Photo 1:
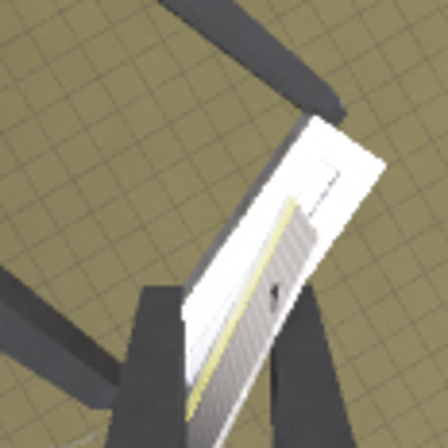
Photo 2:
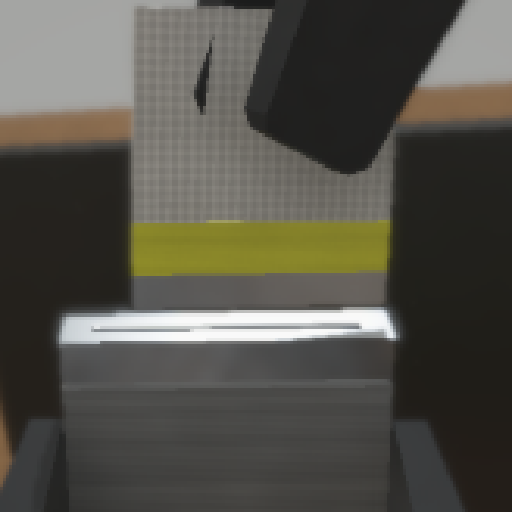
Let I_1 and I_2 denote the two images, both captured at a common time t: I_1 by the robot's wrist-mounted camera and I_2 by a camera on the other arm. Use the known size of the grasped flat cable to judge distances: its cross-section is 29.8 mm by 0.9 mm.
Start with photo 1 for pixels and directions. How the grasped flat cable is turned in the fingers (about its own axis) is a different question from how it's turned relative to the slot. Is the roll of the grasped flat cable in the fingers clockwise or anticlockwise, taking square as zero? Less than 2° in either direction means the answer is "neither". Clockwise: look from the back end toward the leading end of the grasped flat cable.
Clockwise
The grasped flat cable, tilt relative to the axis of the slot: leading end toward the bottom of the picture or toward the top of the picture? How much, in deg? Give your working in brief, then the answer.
Leading end at (228,317)
30 mm back along its center line: (245,379)
If it were straight, that would be at (235,360)
The difference has a component of 19.3 px toward the bottom of the picture
At about 10.78 px/mm, that's 19.3 / 10.78 = 1.8 mm
Its back end leans asin(1.8 / 30) = 3° that way, so its leading end points toward the top of the picture
Final answer: Up, 3°
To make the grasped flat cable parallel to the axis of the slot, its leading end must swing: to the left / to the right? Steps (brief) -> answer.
Leading end at (228,317)
30 mm back along its center line: (245,379)
If it were straight, that would be at (235,360)
The difference has a component of 9.5 px to the right
At about 10.92 px/mm, that's 9.5 / 10.92 = 0.9 mm
Its back end leans asin(0.9 / 30) = 2° that way, so its leading end points to the left
Final answer: Right
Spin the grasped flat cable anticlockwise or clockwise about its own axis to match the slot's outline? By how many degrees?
Clockwise, 9°
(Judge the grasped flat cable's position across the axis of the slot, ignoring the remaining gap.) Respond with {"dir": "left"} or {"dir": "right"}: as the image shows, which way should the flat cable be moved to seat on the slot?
{"dir": "right"}
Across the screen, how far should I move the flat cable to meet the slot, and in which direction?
2.3 mm to the right
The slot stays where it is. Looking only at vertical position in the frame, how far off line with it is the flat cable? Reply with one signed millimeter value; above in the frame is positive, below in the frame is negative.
-3.1 mm
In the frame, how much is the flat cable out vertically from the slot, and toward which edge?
3.1 mm, toward the bottom edge
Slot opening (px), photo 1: (249,285)
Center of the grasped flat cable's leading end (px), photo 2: (260,306)
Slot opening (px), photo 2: (227,326)
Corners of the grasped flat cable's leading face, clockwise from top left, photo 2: (136,308), (379,303), (381,304), (137,310)
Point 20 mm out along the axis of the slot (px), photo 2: (226,157)
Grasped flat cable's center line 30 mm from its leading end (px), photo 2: (269,40)
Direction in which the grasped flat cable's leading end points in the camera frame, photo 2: [-0.03, 0.93, 0.36]
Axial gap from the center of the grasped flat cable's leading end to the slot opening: 2.5 mm
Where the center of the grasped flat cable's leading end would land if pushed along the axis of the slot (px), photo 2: (260,326)
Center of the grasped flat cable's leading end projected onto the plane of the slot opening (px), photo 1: (228,314)
